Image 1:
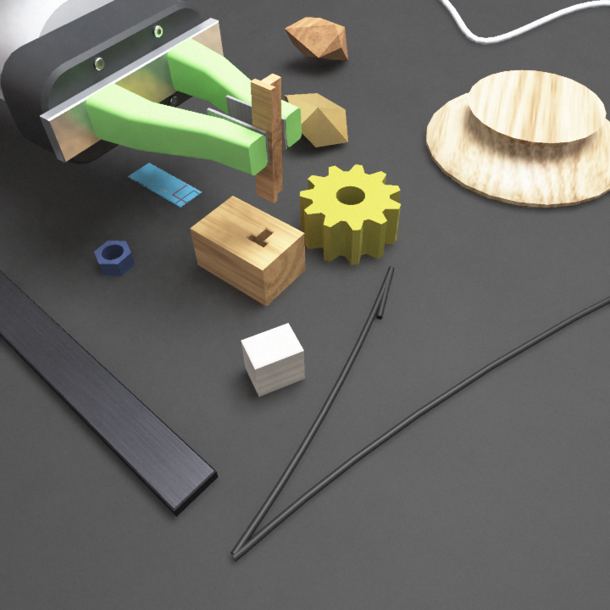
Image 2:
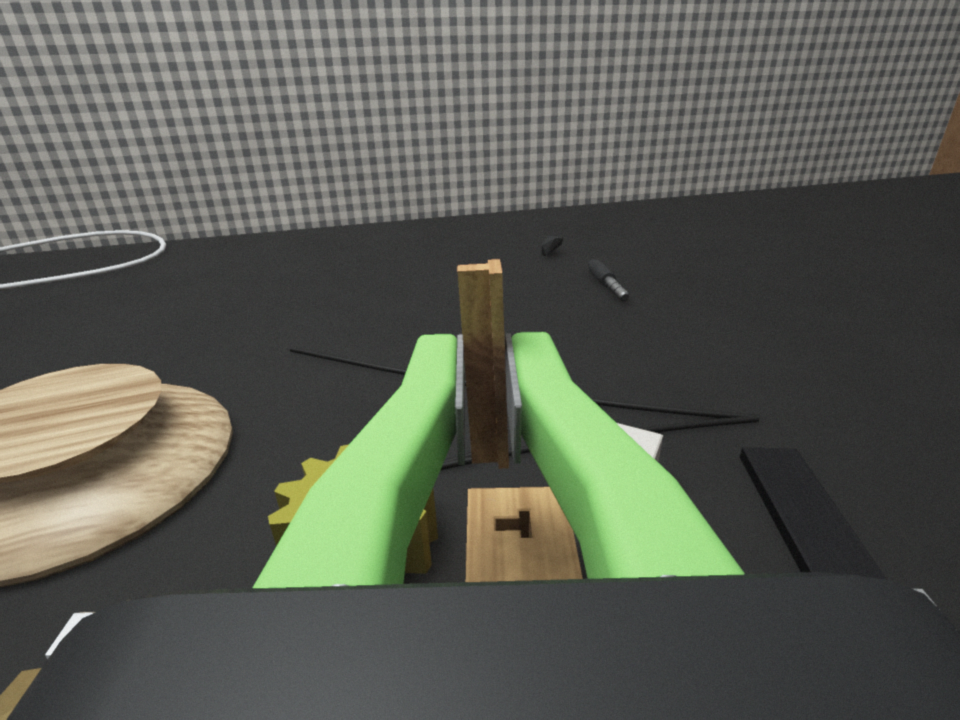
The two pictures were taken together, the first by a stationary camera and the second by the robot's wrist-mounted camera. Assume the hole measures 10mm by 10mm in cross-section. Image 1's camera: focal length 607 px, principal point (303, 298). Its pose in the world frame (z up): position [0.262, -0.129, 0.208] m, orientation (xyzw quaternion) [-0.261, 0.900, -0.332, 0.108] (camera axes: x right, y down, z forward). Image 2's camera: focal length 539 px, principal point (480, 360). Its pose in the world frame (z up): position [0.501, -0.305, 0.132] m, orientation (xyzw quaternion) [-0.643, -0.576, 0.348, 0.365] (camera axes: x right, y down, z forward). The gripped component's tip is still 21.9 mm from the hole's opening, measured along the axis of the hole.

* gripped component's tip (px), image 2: (489, 457)
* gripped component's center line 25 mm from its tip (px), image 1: (270, 144)
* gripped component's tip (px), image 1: (272, 193)
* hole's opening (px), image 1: (262, 235)
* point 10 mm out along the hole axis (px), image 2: (513, 496)

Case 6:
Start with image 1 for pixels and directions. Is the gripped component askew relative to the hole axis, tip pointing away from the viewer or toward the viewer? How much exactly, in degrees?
0 degrees

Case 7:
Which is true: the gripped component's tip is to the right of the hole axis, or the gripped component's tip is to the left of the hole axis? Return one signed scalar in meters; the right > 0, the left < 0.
0.0059
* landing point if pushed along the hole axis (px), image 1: (274, 230)
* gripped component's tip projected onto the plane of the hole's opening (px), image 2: (491, 517)

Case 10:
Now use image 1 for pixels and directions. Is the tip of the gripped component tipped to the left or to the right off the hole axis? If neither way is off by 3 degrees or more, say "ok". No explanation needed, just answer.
ok
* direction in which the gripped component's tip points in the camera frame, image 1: [-0.02, 0.66, 0.75]

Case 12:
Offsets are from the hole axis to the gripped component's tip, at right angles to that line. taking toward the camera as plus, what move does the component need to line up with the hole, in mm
+2.8 mm
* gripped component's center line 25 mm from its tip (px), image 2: (485, 376)
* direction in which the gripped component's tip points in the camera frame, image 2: [0.05, 0.88, 0.47]
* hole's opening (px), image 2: (513, 523)

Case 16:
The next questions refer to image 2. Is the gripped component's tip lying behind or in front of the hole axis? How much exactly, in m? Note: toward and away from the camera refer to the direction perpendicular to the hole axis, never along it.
behind, 0.0021 m

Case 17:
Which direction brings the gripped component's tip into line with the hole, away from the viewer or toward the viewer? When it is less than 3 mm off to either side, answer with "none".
none
